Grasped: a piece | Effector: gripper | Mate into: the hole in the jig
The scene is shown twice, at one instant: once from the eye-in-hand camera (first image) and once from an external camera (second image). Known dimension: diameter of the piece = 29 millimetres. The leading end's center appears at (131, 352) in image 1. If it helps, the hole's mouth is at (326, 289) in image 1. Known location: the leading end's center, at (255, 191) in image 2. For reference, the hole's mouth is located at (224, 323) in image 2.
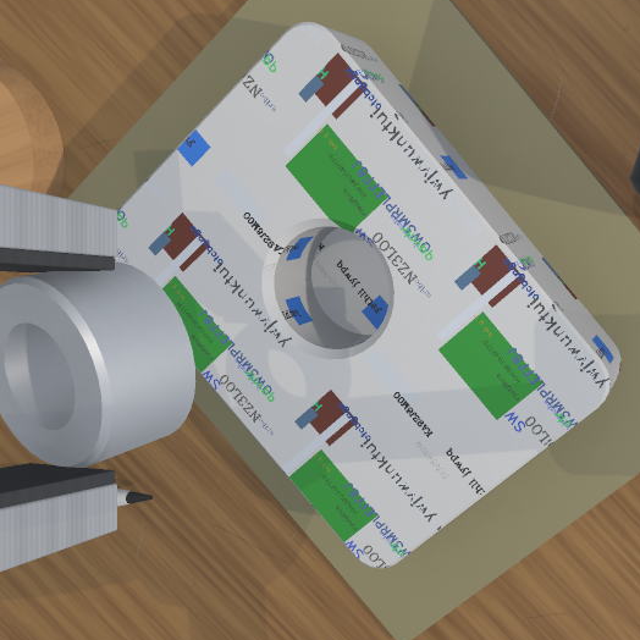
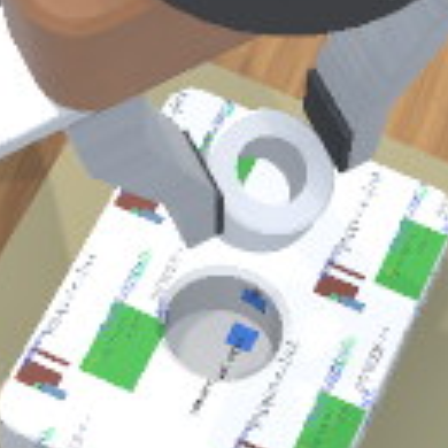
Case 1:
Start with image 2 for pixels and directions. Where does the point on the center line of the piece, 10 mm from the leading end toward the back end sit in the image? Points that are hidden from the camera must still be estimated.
(267, 176)

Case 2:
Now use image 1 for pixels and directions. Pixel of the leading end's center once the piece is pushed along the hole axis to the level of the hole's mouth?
(324, 294)

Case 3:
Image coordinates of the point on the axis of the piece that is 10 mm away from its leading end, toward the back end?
(67, 369)

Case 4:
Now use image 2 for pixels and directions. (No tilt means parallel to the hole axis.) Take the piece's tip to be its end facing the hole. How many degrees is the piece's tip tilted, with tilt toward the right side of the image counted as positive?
-11°

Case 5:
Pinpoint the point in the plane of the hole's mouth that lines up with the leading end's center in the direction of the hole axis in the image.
(229, 324)

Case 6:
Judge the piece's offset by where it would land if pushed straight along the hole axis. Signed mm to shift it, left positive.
1 mm

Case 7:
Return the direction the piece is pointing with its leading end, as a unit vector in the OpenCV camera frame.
[-0.24, 0.34, 0.91]

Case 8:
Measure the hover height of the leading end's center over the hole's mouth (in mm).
62 mm

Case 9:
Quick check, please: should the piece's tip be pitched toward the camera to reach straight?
Yes

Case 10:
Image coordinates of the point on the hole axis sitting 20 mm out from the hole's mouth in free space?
(231, 283)

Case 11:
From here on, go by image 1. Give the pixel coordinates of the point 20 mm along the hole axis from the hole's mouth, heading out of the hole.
(280, 303)

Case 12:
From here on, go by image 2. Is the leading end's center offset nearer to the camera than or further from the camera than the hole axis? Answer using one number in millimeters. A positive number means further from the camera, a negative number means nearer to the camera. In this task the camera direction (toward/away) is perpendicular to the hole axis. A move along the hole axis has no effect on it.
0

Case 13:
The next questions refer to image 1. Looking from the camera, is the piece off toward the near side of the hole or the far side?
Far side
